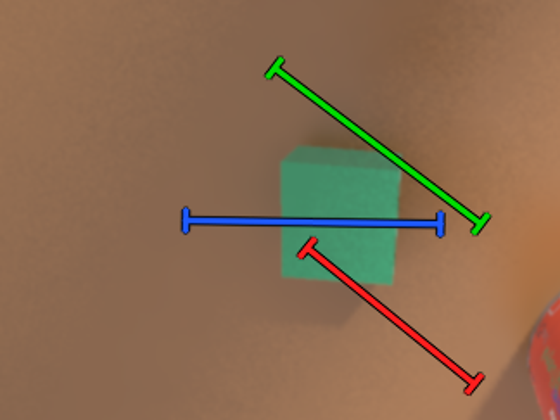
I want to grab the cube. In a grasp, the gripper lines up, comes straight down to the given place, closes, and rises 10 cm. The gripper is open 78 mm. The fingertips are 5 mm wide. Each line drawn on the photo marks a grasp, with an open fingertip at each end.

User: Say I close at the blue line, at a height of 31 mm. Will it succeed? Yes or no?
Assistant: Yes
